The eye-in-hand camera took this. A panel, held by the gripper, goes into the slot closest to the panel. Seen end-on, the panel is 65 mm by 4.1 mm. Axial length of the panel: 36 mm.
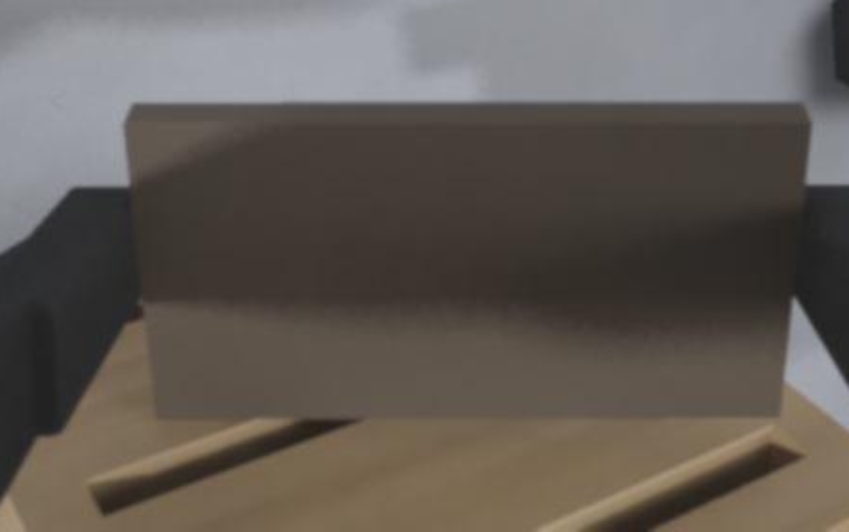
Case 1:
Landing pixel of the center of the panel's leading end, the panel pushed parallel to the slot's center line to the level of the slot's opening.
[467, 421]
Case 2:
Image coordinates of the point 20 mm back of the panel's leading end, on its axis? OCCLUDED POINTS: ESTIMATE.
[467, 248]
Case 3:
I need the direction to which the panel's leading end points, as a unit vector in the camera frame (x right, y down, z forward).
[0.00, 0.91, 0.41]
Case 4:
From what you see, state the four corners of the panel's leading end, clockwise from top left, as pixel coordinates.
[163, 394], [772, 392], [780, 419], [156, 420]
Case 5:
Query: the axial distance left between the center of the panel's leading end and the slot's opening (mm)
1.9
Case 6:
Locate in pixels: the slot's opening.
[388, 391]
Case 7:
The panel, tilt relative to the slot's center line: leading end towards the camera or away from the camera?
away
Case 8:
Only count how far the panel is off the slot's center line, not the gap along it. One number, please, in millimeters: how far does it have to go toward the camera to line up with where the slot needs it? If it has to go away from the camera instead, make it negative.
-4.3 mm
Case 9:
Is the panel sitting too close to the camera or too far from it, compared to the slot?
Too close
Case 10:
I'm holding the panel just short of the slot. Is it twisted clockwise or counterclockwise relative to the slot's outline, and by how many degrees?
Clockwise, 33 degrees.
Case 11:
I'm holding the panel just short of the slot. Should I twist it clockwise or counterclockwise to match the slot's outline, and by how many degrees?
Counterclockwise, 33 degrees.
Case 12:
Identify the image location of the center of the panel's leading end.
[468, 406]
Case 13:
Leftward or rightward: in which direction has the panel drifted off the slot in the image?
Rightward
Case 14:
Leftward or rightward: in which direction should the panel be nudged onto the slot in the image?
Leftward
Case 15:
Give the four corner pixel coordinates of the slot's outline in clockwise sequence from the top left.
[86, 482], [613, 294], [638, 315], [103, 514]
